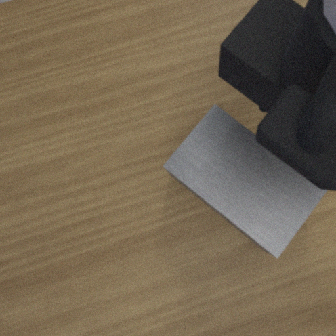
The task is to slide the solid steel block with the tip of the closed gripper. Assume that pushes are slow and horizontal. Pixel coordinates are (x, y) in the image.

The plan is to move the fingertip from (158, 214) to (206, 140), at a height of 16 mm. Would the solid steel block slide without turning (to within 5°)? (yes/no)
no
